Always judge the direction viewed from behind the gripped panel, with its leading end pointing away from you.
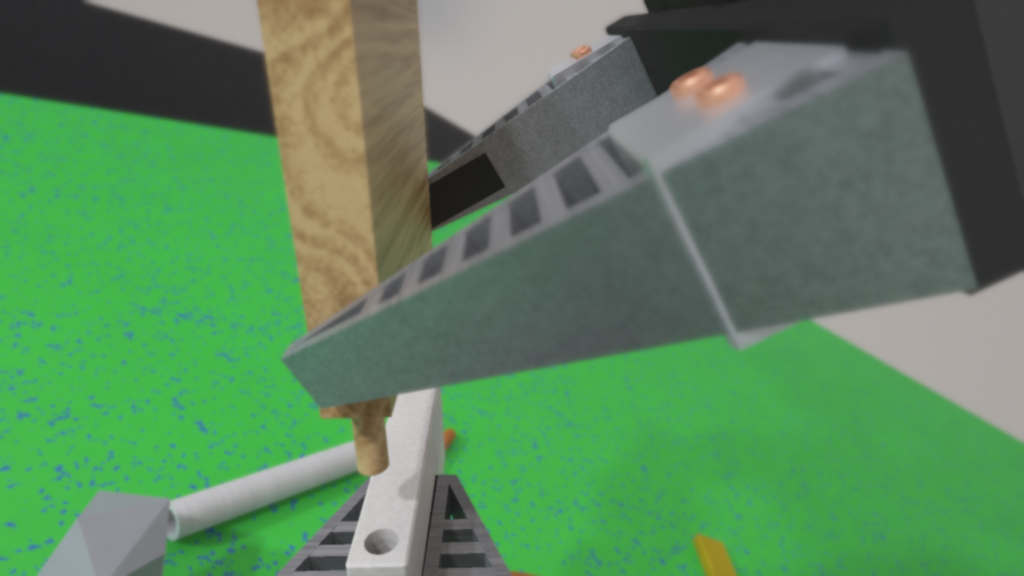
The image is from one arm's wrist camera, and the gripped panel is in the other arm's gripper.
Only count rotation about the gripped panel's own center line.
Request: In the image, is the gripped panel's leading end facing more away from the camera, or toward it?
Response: away
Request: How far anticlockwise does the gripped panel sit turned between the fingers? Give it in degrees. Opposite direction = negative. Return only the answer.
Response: 0
